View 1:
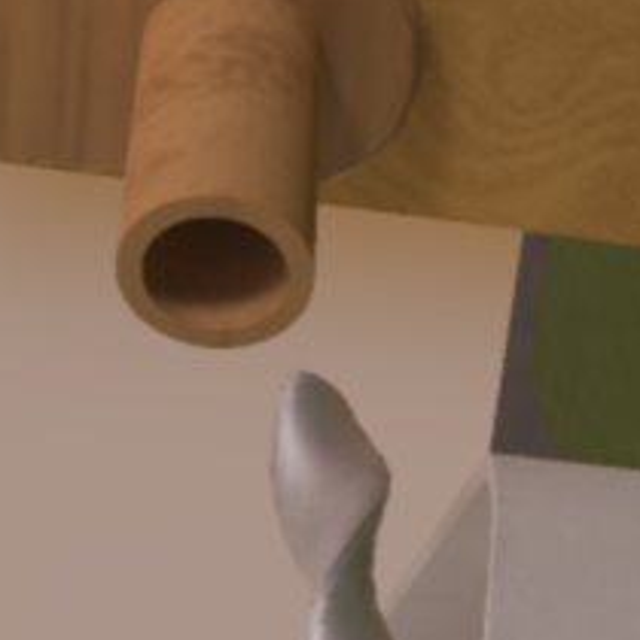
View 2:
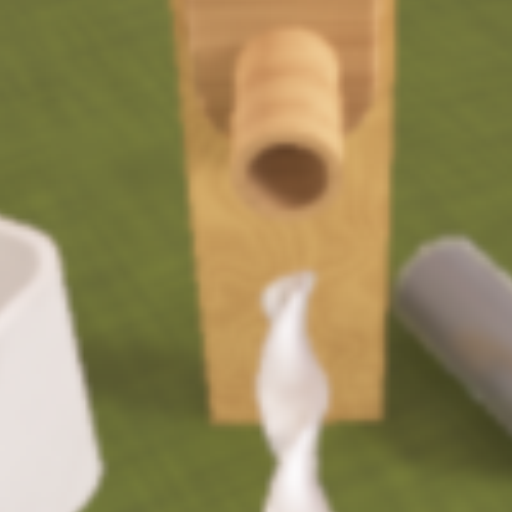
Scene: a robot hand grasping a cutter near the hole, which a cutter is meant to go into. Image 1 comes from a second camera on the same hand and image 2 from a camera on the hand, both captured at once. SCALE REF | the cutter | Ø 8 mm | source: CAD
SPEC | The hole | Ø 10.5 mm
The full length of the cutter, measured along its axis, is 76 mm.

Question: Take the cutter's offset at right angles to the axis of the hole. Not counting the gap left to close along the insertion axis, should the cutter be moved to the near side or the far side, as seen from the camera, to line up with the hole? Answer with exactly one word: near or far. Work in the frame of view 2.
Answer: near
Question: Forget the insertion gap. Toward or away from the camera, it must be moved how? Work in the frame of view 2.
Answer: Toward the camera
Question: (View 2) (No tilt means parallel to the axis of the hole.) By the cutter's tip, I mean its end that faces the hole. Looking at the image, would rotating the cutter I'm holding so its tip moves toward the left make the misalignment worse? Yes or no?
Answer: Yes
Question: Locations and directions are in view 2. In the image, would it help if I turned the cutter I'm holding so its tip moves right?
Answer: Yes
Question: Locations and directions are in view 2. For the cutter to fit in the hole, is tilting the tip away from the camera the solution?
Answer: Yes
